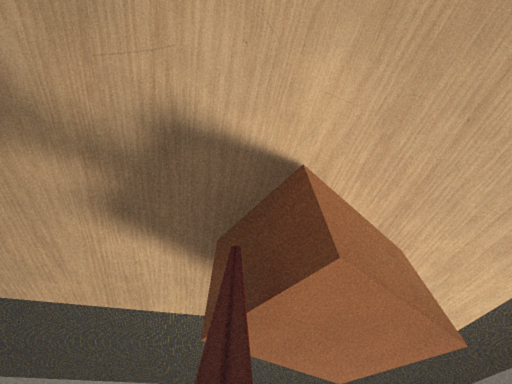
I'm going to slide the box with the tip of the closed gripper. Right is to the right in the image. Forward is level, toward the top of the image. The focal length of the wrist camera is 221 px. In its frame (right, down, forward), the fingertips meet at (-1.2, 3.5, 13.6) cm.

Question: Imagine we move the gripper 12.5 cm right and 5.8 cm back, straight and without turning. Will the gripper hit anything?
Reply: Yes.

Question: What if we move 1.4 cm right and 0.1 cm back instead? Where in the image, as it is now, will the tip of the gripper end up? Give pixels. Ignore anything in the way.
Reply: (258, 250)

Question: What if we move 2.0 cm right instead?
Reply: (269, 248)

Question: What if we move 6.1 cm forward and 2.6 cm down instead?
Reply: (233, 138)

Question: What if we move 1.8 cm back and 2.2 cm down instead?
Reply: (239, 241)

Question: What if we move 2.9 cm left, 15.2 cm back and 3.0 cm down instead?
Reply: (218, 317)

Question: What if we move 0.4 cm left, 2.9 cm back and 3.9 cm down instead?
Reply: (235, 235)

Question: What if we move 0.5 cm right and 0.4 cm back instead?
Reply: (243, 253)
